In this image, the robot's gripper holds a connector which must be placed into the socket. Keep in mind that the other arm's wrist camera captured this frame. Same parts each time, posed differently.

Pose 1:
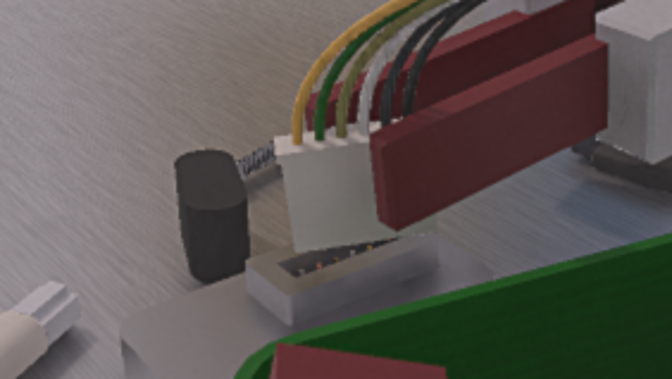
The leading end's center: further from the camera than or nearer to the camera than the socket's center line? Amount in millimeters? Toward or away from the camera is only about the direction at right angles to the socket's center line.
6.0 mm nearer

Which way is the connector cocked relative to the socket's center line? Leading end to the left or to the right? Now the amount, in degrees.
5° right

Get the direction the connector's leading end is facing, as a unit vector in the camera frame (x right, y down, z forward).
[0.13, 0.86, 0.50]

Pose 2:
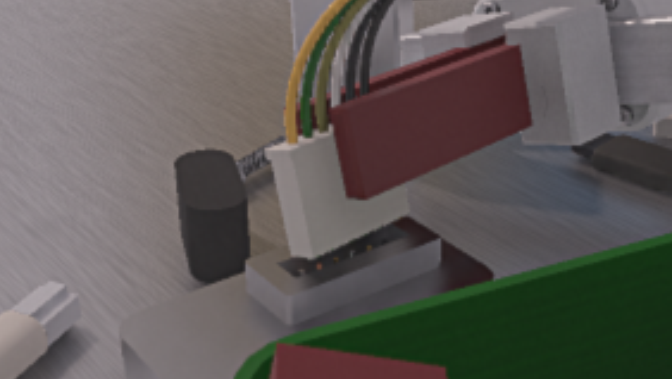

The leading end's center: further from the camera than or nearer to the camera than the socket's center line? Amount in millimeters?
1.4 mm further

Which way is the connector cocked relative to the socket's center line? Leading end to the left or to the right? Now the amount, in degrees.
10° right

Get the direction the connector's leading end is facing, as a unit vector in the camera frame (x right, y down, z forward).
[0.20, 0.95, 0.23]

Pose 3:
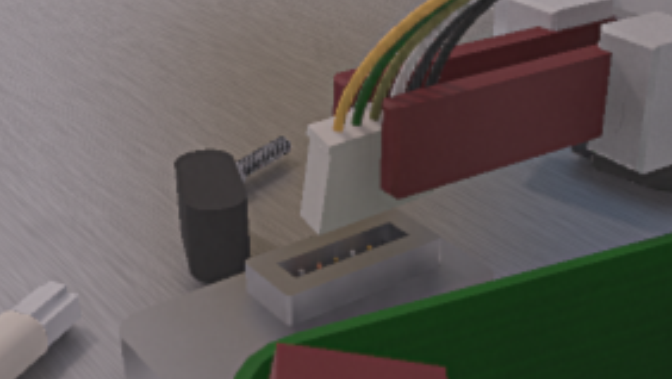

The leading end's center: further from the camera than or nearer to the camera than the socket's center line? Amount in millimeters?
0.3 mm further

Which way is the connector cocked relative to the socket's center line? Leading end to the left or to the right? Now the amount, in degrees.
8° left

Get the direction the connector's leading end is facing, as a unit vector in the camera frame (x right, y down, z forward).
[-0.10, 0.77, 0.62]

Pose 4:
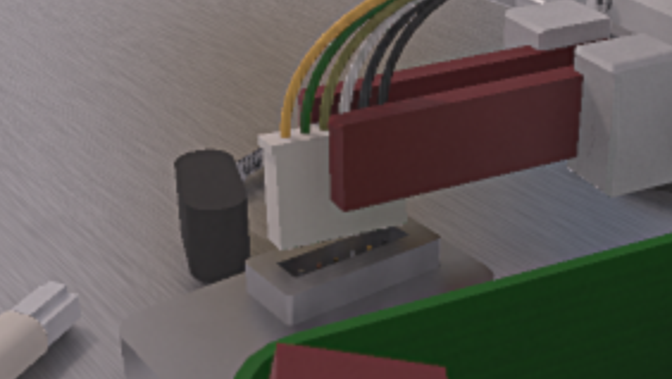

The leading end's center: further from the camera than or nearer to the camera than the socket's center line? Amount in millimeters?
1.8 mm further

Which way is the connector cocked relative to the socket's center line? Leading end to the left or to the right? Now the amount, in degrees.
1° right

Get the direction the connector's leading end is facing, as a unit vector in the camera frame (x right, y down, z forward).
[0.05, 0.93, 0.35]

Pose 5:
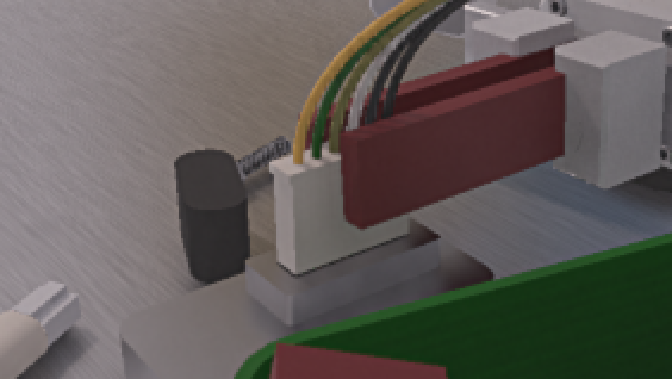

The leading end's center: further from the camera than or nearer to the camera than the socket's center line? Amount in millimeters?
0.1 mm further

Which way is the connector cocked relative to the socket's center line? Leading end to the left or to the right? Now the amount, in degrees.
0°

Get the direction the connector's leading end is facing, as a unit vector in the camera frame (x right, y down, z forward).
[0.03, 0.89, 0.45]

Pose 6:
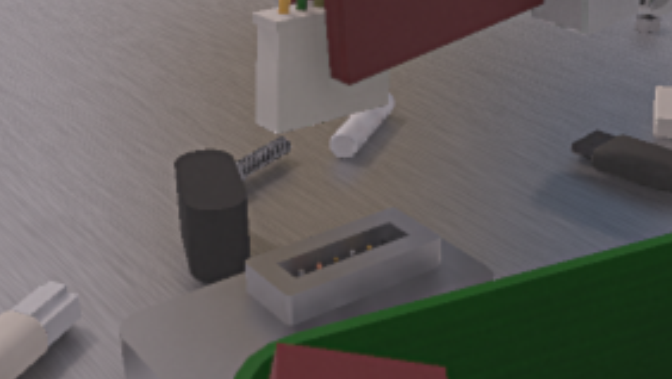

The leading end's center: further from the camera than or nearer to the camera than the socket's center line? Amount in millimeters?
5.4 mm further

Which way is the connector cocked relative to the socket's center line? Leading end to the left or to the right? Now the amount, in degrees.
3° left

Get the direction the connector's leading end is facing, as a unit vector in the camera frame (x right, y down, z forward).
[-0.02, 0.91, 0.41]

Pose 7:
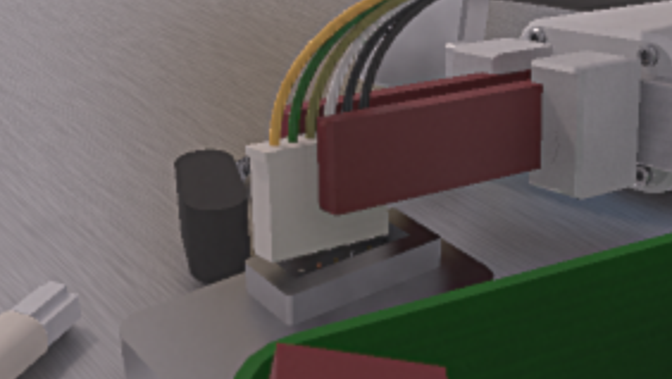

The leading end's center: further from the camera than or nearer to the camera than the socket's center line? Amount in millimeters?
1.6 mm nearer

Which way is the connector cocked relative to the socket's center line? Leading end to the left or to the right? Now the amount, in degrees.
0°

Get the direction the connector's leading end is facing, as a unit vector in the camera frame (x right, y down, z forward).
[0.03, 0.96, 0.27]

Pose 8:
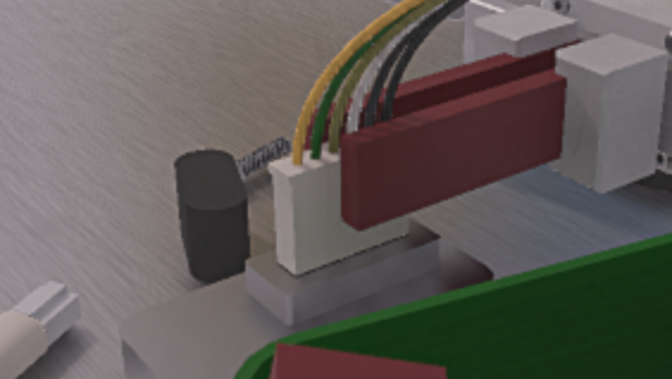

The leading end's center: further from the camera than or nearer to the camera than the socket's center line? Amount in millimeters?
0.0 mm

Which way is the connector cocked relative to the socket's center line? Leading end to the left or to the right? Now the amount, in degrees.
0°

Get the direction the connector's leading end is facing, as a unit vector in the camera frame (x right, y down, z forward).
[0.03, 0.89, 0.45]
